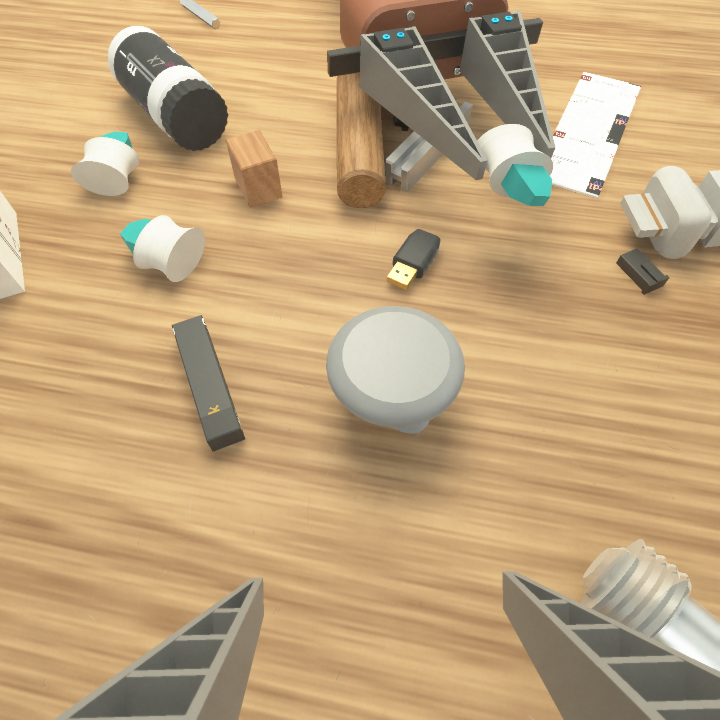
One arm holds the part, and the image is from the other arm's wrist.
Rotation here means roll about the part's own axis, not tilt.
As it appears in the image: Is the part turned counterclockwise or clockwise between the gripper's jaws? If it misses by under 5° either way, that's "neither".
clockwise
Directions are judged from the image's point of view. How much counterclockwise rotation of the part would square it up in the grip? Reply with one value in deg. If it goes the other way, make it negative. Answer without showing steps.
16
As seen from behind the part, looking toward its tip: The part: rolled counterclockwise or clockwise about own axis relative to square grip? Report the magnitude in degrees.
counterclockwise, 16°
